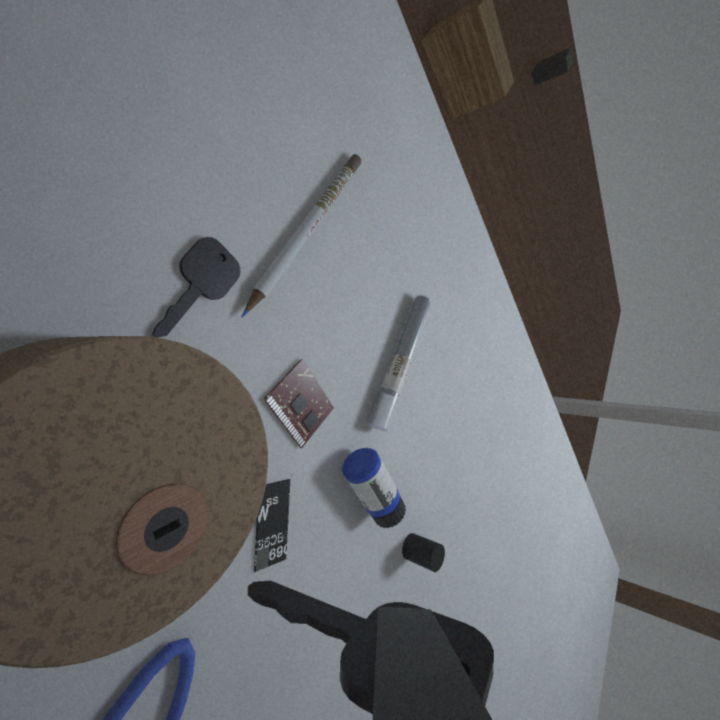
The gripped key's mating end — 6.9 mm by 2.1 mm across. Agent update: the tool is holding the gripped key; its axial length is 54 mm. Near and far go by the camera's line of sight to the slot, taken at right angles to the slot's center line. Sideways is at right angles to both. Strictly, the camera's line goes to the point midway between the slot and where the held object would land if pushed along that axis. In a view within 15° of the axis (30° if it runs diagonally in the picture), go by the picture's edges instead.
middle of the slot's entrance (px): [167, 529]
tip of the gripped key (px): [250, 588]
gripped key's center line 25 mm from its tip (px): [341, 627]
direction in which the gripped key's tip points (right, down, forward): [-0.88, -0.04, 0.48]
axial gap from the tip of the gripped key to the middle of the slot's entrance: 0.0408 m
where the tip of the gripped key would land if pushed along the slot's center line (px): [176, 531]
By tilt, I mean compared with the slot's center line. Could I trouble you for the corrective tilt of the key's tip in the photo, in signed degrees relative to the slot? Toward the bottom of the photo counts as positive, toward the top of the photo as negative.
-10°
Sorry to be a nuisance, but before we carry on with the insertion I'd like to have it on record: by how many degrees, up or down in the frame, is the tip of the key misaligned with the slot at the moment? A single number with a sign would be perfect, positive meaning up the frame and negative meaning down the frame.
-10°
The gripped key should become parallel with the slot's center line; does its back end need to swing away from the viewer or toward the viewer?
toward
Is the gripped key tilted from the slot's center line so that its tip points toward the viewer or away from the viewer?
toward
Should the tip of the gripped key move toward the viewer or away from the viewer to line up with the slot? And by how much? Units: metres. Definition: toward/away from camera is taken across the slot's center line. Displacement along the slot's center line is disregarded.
0.0029 m toward
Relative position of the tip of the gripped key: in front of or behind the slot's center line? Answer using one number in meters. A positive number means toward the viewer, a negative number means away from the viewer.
-0.0029
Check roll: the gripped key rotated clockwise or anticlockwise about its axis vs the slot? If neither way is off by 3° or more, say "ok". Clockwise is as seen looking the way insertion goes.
clockwise
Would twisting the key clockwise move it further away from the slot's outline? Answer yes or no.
Yes
